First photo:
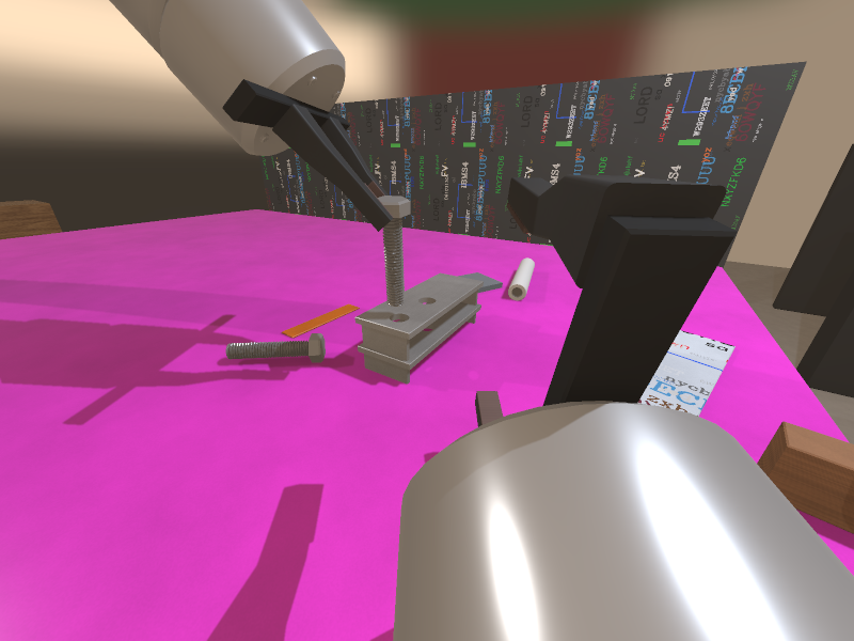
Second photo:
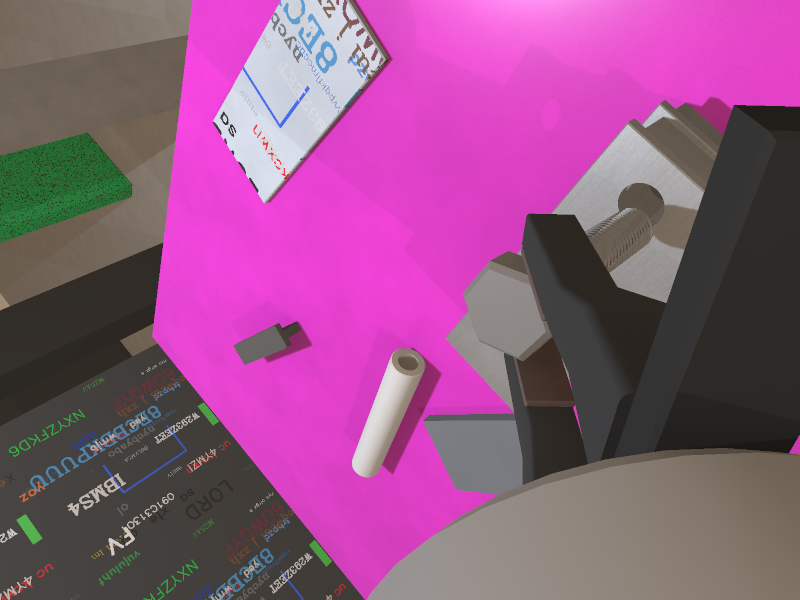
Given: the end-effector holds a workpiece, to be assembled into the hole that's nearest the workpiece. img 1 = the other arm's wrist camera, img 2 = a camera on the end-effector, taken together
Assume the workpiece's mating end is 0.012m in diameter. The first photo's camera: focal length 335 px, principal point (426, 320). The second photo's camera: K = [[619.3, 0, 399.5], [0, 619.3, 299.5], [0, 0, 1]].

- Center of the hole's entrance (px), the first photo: (399, 317)
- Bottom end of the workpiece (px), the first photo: (396, 302)
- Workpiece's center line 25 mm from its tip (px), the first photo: (394, 267)
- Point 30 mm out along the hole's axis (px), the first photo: (398, 274)
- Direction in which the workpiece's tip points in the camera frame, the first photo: [-0.01, 0.85, 0.53]
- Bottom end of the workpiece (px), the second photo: (631, 228)
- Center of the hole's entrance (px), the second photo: (640, 205)
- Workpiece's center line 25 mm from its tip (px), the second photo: (592, 254)
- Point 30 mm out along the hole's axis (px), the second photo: (592, 245)
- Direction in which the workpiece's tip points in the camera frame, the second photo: [0.64, -0.34, 0.69]
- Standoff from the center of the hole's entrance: 9.9 mm
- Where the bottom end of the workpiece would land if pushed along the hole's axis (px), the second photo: (646, 216)
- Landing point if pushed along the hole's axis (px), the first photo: (396, 316)
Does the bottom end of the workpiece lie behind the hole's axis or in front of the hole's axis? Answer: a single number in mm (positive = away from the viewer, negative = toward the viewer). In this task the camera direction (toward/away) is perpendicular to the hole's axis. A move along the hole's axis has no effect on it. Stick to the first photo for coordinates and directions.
+2.8
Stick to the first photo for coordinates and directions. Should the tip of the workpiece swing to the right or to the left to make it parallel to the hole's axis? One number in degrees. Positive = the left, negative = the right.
+1
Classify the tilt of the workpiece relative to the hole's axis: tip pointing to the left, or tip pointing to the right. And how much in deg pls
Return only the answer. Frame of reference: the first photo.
1 degree right
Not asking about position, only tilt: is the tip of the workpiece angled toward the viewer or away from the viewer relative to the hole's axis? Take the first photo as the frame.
Away
